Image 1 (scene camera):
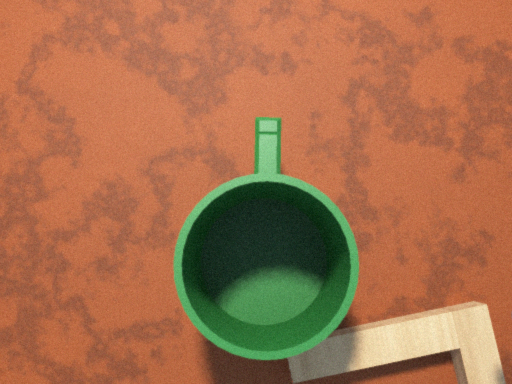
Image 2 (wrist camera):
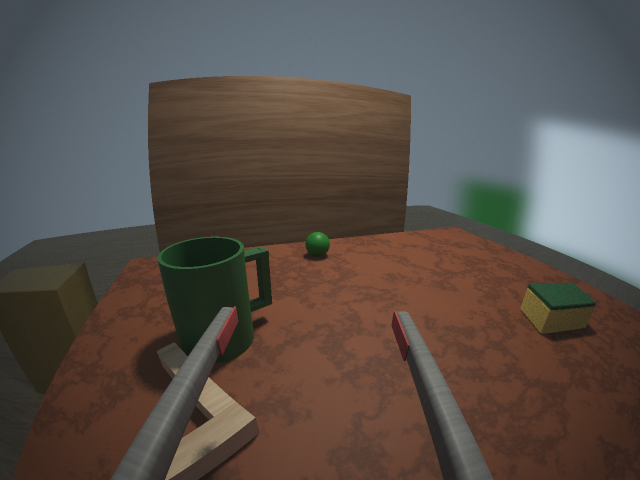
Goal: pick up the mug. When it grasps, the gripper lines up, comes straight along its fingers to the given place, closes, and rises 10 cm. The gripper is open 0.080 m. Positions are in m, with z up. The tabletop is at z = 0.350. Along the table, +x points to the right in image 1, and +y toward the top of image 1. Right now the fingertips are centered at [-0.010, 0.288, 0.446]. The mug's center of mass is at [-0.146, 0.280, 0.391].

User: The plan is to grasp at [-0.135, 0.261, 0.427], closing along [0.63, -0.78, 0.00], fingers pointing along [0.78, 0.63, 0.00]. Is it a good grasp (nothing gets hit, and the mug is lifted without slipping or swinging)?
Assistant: No
